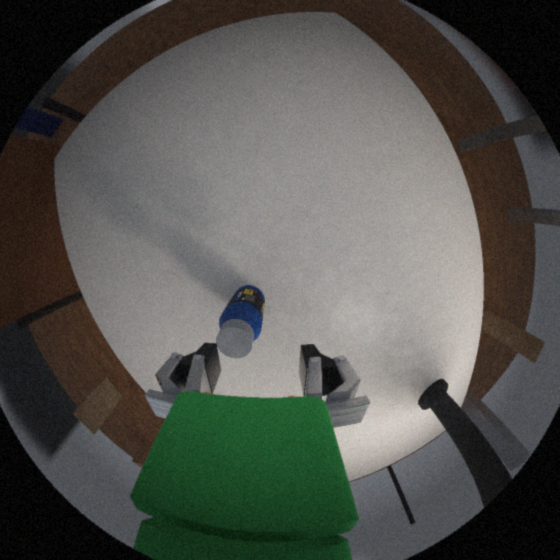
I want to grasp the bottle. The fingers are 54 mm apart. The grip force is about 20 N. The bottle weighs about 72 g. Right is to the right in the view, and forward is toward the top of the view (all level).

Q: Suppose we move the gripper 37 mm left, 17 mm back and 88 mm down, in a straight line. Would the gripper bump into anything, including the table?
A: Yes

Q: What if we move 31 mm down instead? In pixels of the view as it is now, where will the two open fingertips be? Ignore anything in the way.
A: (228, 335) and (295, 336)

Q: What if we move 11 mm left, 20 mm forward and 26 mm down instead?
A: (211, 315) and (281, 317)

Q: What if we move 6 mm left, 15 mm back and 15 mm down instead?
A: (219, 361) and (288, 363)
